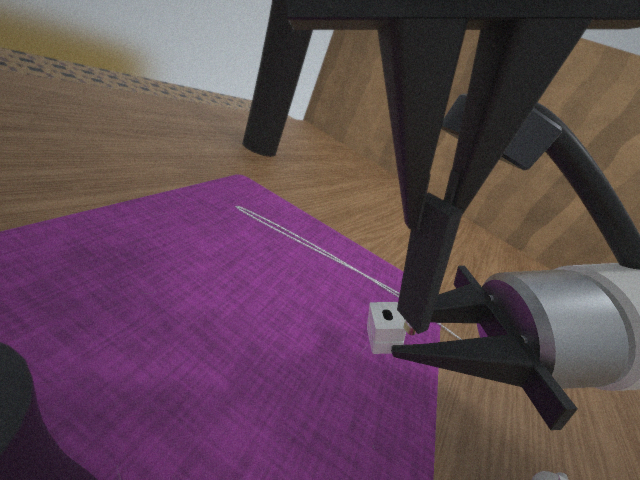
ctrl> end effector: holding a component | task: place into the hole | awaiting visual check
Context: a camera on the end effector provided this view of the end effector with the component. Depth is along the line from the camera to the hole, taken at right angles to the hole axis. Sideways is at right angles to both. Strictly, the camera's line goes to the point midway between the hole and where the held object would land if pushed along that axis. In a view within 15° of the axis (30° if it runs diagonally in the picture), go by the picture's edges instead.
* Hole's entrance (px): (387, 314)
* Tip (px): (409, 330)
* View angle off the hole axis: 45°
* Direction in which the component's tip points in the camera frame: [0.05, 0.81, 0.59]
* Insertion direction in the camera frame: [0.00, 0.86, 0.51]
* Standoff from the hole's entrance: 2 mm
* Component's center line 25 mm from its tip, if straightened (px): (417, 297)
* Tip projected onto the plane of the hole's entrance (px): (408, 332)

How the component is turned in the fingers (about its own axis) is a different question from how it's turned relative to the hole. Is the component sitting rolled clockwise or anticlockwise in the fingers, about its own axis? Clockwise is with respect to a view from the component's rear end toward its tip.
Anticlockwise

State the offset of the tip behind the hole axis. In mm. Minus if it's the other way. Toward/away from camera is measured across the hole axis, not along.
-9

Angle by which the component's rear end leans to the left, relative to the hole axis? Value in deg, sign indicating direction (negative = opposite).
1

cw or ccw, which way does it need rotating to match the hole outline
cw

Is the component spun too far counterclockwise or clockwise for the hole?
Counterclockwise

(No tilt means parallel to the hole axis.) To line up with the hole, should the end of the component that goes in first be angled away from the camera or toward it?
toward

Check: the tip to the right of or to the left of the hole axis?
Right
